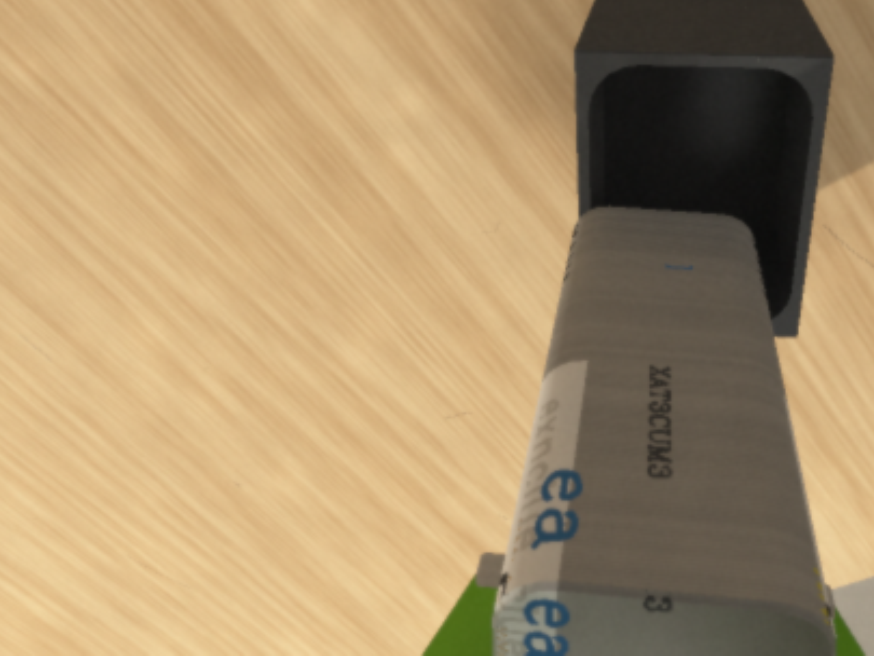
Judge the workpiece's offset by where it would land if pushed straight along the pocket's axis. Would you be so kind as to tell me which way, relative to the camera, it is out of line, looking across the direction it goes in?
Away from the camera
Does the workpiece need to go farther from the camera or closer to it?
Closer to the camera, by 28 mm.
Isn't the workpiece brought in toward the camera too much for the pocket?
No
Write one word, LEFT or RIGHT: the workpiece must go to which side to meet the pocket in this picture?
RIGHT
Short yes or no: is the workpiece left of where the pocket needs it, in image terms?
Yes
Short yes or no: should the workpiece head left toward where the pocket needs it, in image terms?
No
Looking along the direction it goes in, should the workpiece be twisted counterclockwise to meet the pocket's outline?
Yes.
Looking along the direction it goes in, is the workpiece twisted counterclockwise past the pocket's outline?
No.
